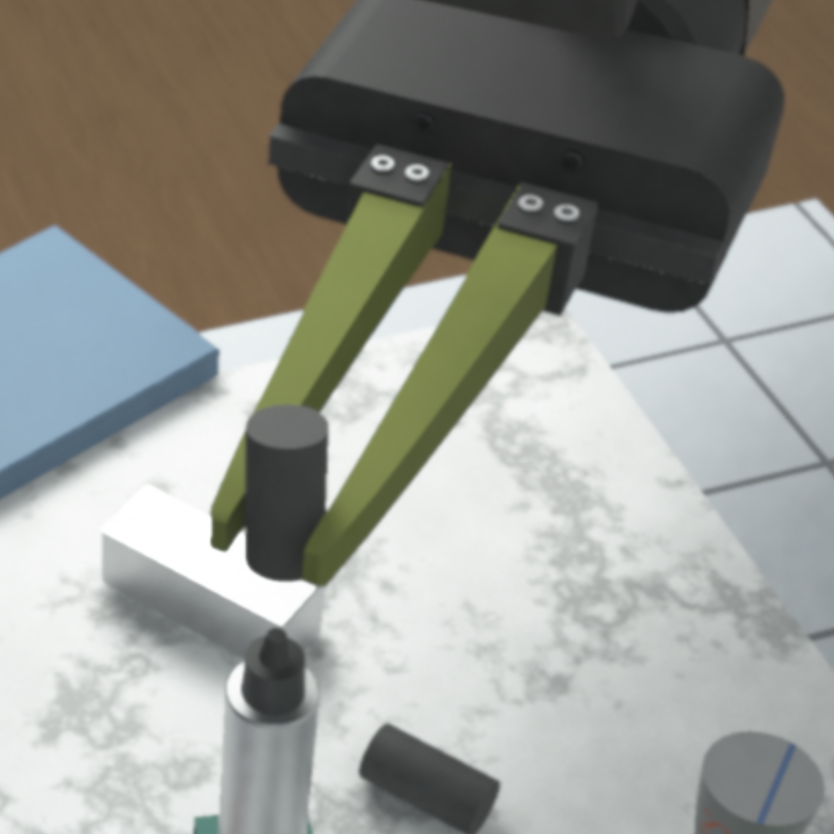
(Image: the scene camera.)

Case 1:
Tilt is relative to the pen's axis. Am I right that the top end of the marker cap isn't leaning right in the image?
Yes
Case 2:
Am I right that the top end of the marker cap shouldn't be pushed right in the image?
No
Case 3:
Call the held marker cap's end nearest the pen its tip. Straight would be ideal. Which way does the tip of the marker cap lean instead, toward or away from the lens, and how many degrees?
Toward the lens, 11.2°
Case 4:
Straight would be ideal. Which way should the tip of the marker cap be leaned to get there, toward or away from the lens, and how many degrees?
Away from the lens, 11.2°
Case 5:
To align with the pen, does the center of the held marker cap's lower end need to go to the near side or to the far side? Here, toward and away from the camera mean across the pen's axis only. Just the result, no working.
Near side
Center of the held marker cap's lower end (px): [284, 560]
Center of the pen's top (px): [276, 634]
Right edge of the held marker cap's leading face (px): [324, 562]
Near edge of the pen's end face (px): [276, 642]
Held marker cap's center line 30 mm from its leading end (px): [287, 429]
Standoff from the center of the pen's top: 11.5 mm
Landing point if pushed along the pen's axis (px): [281, 600]
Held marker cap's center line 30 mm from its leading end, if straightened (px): [292, 449]
